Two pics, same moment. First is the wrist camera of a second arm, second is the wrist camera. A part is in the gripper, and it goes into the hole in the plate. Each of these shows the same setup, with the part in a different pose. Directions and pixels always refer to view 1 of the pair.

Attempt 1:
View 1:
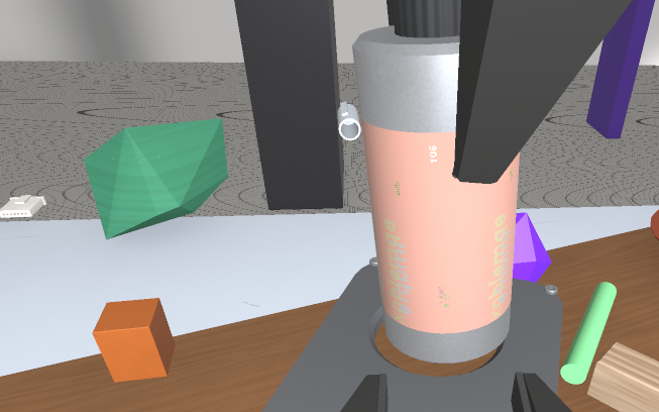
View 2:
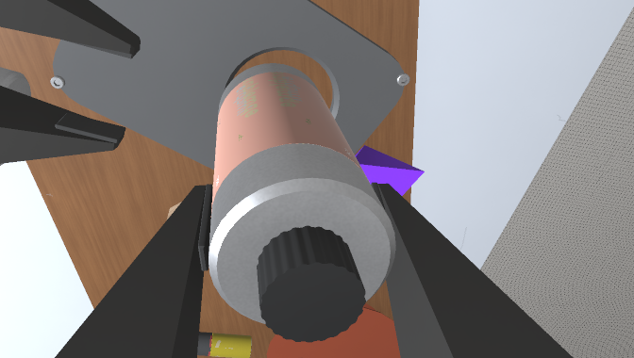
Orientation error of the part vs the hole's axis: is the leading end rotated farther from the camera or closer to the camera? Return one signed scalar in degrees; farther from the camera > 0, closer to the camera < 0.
-1
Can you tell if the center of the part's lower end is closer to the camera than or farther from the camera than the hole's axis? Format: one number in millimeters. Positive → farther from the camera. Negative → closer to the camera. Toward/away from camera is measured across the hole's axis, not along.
-3.7
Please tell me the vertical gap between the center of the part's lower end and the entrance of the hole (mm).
4.5 mm

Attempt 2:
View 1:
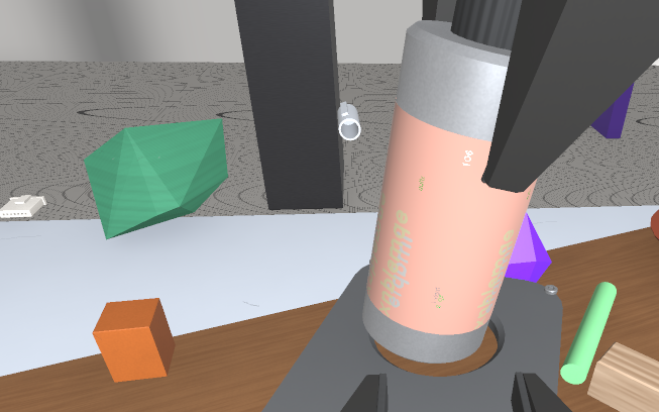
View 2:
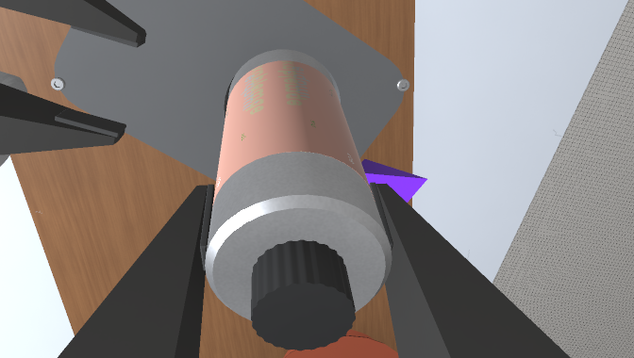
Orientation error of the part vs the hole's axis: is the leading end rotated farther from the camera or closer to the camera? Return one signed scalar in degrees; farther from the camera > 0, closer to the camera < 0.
-1
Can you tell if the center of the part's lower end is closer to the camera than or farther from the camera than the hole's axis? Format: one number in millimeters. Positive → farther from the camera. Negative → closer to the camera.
-2.9
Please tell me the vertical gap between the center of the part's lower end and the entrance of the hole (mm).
3.7 mm

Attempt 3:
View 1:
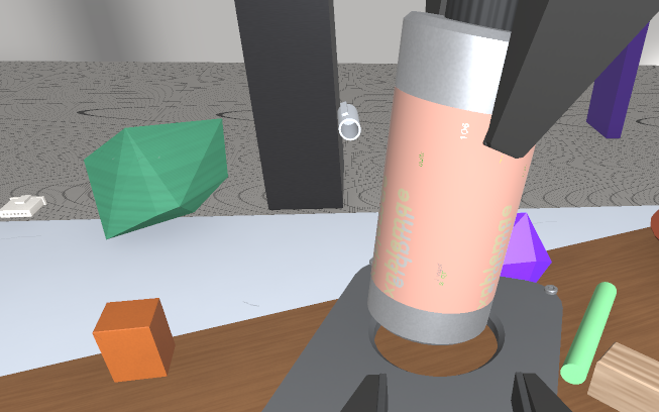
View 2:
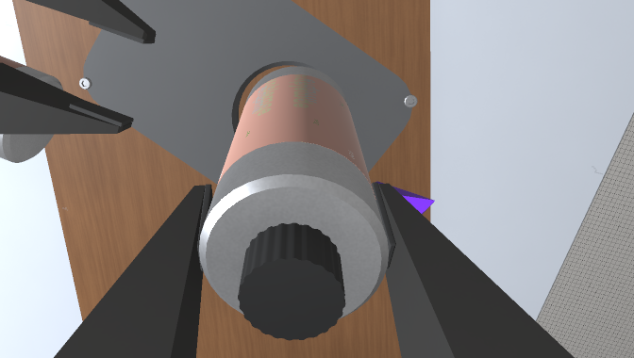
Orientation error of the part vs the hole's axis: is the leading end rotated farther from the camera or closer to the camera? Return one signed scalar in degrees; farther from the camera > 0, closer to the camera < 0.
-5
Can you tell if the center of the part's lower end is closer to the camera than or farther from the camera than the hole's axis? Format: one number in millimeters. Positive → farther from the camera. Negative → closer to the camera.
+2.6
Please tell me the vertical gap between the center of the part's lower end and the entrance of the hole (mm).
5.4 mm
